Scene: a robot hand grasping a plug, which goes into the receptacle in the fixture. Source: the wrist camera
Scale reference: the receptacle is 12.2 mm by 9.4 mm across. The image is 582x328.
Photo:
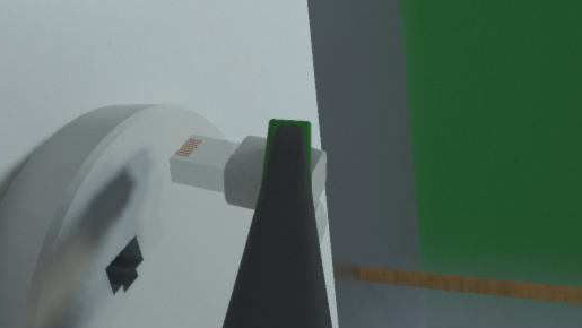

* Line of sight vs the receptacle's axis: 53°
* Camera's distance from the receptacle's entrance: 15.8 cm
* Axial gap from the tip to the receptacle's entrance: 10.4 mm
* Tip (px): [181, 157]

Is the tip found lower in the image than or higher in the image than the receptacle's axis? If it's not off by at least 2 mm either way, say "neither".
Higher

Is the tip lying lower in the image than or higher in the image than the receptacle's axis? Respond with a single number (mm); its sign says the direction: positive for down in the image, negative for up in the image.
-25.4
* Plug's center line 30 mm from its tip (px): [297, 179]

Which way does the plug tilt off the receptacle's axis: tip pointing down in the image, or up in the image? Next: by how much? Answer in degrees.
Up, 8°

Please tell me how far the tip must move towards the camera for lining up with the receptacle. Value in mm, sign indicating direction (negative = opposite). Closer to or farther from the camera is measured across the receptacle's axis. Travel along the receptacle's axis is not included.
+3.2

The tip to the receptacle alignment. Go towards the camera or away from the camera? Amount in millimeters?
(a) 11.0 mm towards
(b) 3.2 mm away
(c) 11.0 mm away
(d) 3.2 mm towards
d
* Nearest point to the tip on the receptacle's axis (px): [161, 268]
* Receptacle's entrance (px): [124, 264]
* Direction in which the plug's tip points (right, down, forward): [-0.94, -0.11, 0.32]

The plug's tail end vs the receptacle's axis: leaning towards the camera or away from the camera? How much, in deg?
Away, 8°

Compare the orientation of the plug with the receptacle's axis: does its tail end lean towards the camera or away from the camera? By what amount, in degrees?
Away, 8°
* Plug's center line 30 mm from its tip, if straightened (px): [294, 160]
